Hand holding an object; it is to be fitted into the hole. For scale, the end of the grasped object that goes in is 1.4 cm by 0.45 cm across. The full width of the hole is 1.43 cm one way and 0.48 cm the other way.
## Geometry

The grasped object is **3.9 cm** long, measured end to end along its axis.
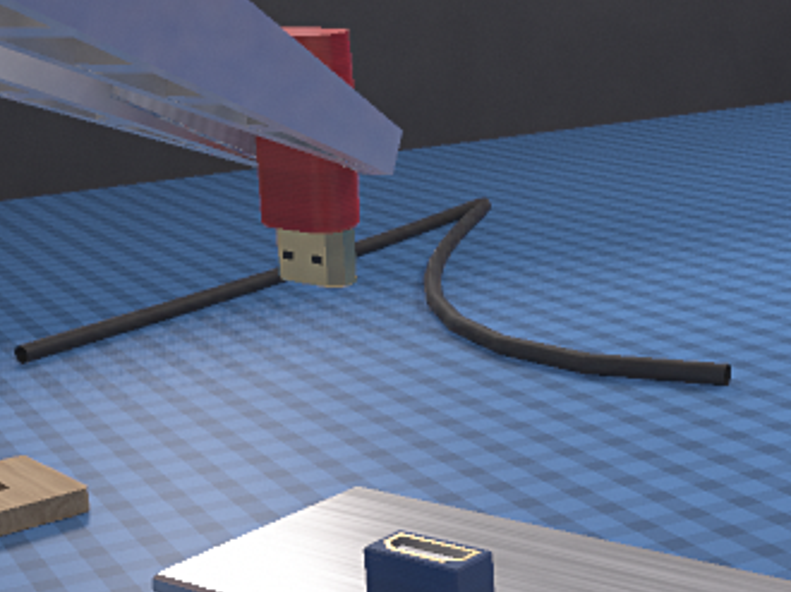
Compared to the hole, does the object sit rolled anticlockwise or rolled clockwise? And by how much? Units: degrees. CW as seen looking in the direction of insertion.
anticlockwise, 1°

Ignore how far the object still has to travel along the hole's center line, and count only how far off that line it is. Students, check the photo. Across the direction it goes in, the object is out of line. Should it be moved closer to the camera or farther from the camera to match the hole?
Closer

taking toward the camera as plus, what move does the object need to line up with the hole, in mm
+19.6 mm

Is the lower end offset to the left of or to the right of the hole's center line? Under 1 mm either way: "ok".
left

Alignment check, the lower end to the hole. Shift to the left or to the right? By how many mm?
right, 14.7 mm
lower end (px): (313, 281)
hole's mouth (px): (427, 548)
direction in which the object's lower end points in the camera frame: [0.04, 0.94, 0.32]
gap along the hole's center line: 38.8 mm
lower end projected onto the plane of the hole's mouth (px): (332, 512)
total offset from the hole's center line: 24.5 mm
